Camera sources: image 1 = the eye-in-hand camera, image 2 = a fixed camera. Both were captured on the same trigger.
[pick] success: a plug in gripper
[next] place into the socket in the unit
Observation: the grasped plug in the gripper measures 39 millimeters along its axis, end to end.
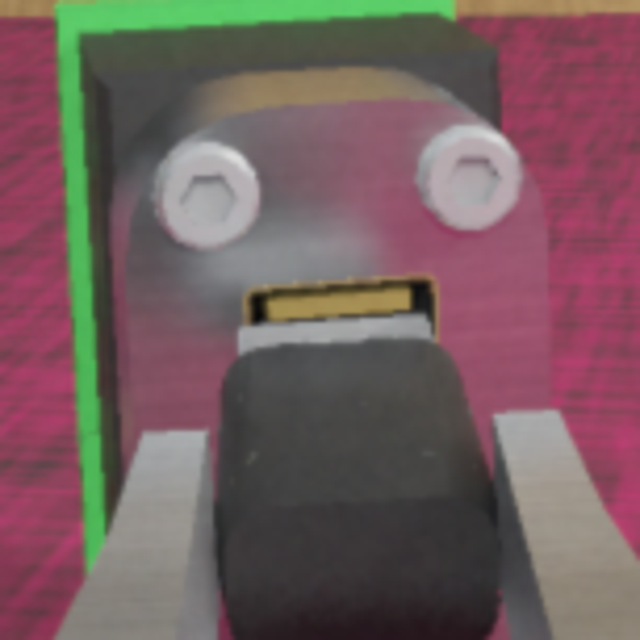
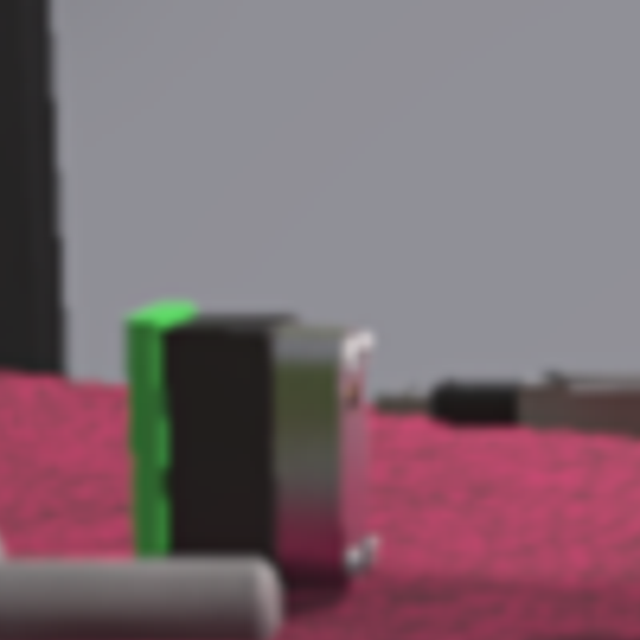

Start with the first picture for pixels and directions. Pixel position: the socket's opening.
[342, 321]

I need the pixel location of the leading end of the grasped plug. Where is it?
[334, 353]

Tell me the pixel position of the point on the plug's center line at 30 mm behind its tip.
[354, 518]

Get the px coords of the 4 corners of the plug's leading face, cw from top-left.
[239, 325], [426, 313], [430, 381], [243, 393]

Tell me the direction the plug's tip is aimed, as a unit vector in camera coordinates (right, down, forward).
[-0.02, -0.17, 0.99]

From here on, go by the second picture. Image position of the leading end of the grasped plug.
[382, 400]

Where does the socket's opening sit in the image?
[353, 397]

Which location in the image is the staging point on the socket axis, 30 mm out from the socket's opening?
[497, 401]

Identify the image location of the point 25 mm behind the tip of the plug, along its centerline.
[499, 404]

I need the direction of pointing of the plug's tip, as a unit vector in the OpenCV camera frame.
[-0.99, -0.05, 0.11]

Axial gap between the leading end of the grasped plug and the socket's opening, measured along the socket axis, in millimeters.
6 mm

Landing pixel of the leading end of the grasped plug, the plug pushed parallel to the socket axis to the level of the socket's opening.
[352, 399]

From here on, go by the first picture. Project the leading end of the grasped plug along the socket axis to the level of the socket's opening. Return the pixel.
[318, 327]

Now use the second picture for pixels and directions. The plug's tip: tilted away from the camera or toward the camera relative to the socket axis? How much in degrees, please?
away, 8°

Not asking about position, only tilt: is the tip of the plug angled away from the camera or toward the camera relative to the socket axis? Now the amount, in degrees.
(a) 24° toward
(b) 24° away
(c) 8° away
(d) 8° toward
c

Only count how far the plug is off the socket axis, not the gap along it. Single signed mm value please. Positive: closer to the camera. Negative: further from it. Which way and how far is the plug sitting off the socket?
2

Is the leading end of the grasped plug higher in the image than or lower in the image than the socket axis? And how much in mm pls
0 mm

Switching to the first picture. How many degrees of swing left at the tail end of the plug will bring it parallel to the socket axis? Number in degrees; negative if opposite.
-8

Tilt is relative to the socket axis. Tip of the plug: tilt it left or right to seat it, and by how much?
Left by 8°
